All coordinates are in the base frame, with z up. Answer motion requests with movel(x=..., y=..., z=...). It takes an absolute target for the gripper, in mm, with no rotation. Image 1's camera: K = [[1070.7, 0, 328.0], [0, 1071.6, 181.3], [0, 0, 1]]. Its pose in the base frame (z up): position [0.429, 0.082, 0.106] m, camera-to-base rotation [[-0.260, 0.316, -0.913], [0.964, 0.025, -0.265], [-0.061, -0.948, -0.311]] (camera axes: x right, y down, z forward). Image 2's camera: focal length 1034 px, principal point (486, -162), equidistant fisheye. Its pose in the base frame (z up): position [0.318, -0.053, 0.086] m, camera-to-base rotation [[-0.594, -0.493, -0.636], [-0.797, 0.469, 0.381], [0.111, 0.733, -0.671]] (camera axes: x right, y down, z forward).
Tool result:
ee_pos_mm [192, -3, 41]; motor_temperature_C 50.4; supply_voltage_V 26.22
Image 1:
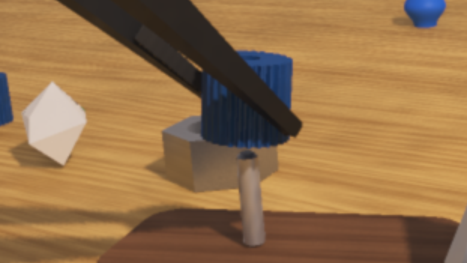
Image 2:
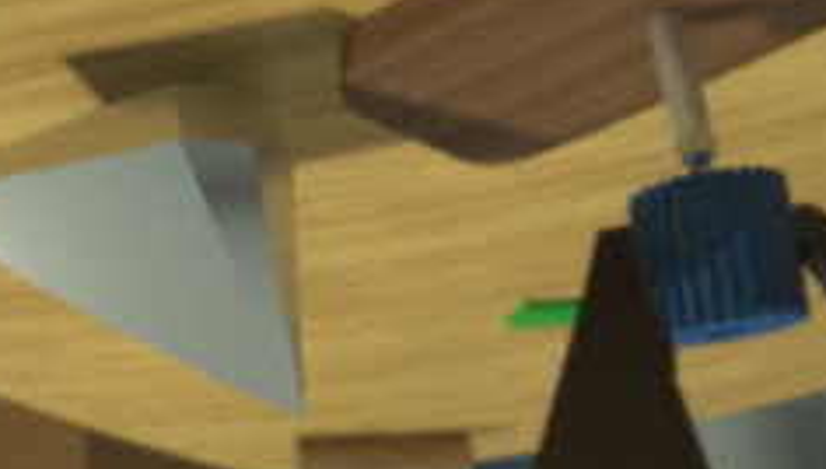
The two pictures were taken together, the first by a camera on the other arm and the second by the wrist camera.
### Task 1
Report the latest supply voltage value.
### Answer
26.22 V
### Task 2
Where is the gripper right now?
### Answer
[192, -3, 41]
